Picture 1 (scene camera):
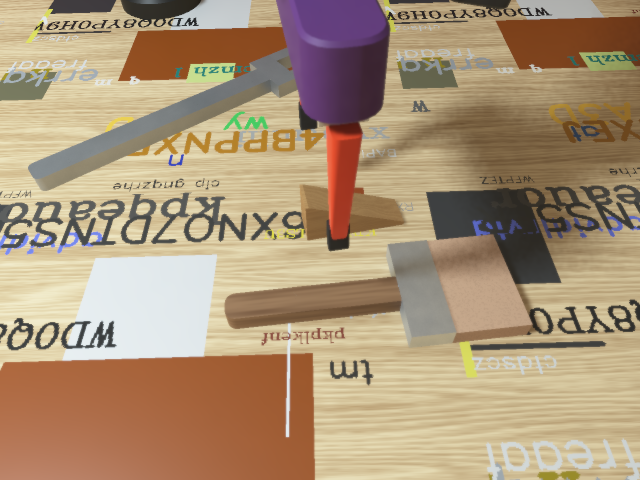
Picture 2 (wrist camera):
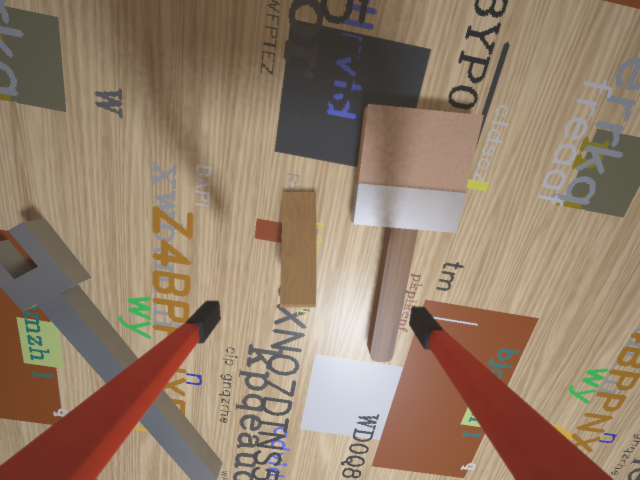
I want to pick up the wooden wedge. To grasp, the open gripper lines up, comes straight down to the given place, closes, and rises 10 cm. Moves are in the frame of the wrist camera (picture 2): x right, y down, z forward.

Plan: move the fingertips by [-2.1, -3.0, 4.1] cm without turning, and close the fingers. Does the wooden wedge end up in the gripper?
Yes

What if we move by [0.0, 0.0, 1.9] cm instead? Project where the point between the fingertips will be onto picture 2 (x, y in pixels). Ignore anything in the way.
[316, 302]

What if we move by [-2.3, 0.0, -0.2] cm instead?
[268, 314]
